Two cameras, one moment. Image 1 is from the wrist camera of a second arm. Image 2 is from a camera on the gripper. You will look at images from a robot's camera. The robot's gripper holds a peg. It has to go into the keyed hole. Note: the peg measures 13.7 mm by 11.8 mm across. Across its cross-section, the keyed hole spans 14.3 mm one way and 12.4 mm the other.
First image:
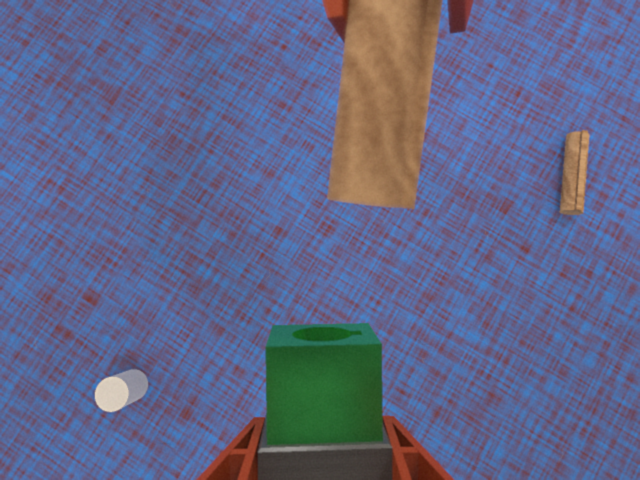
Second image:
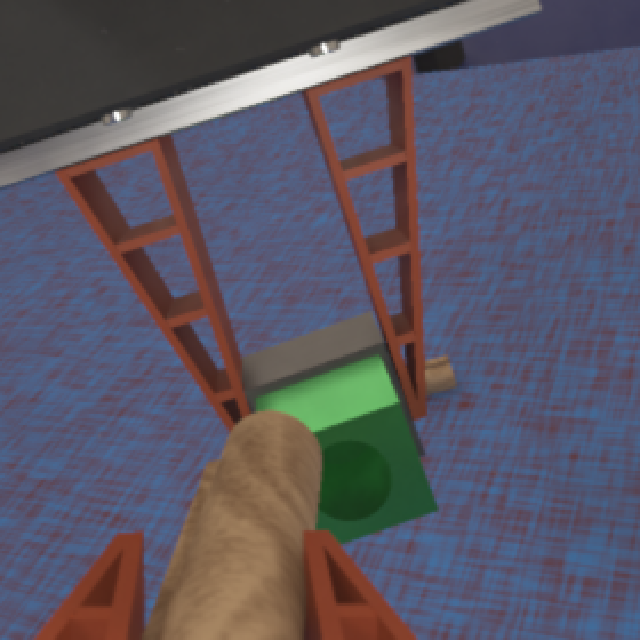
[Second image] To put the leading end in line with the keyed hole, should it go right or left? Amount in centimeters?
0.94 cm right
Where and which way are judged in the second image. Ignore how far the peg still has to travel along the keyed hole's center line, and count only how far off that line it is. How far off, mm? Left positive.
9.4 mm
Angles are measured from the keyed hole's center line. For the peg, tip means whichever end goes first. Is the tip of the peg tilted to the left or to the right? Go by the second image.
The tip is tilted to the right.
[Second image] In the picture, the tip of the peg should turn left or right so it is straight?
left
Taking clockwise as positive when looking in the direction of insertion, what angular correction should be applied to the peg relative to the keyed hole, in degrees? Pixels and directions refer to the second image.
-3°
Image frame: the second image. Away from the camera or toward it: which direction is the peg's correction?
Away from the camera.
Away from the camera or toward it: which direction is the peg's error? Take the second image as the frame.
Toward the camera.
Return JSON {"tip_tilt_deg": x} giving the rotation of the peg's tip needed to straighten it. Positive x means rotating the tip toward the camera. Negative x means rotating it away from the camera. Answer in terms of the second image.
{"tip_tilt_deg": 5}
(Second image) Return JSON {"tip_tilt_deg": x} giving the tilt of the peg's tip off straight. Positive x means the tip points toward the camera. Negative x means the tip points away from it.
{"tip_tilt_deg": -5}
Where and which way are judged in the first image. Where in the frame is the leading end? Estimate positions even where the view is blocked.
[363, 202]
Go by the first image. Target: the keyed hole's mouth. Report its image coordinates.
[322, 333]
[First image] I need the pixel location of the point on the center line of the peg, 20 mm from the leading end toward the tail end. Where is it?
[379, 74]
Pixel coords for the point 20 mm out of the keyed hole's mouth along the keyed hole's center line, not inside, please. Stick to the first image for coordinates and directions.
[321, 235]
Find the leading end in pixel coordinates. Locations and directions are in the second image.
[272, 459]
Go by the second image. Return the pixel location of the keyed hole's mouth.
[349, 481]
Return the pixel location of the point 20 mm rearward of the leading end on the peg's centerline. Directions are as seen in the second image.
[253, 544]
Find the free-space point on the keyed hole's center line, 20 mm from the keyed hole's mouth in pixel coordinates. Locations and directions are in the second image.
[370, 560]
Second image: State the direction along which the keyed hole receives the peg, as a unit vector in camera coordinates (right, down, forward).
[0.00, -0.10, 0.99]
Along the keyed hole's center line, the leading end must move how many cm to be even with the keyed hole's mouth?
2.56 cm
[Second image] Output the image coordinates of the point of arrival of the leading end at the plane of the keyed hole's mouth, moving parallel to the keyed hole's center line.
[263, 373]
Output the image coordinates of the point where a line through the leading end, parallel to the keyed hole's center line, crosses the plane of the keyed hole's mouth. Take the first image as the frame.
[365, 362]
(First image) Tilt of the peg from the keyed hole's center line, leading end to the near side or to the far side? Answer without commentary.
far side
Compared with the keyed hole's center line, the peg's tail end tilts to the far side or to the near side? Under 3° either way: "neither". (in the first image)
near side
